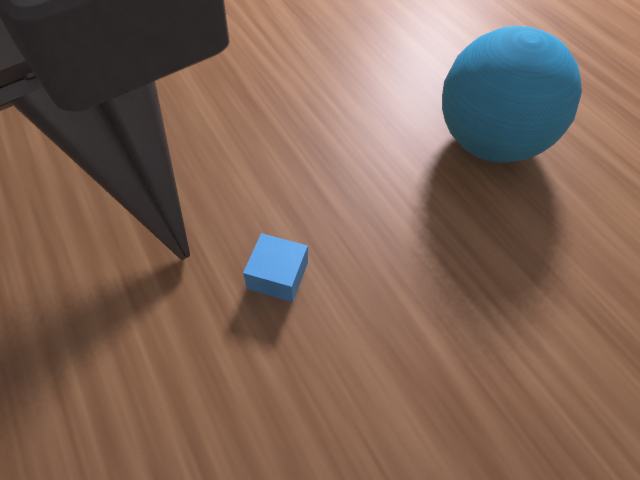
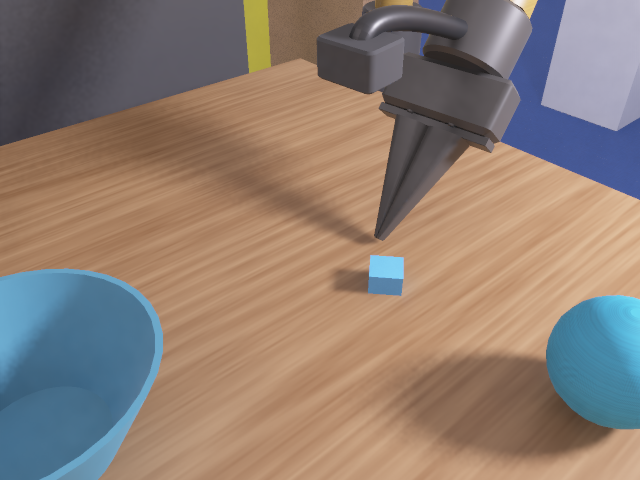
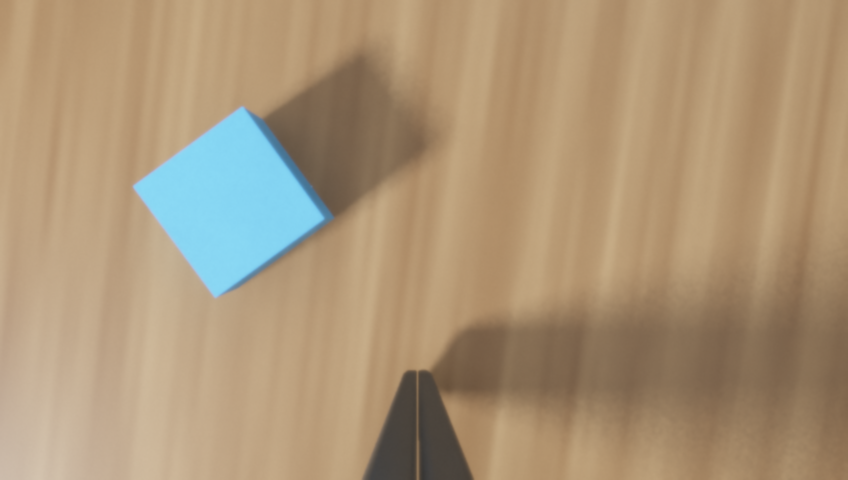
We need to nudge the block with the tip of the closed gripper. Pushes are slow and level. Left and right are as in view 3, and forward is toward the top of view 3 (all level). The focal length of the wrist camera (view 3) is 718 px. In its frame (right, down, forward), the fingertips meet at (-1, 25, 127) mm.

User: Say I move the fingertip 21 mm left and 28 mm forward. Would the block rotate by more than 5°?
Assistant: Yes

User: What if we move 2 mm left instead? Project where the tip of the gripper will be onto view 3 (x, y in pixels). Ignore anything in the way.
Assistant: (405, 382)

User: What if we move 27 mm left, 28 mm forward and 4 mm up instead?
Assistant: (254, 222)
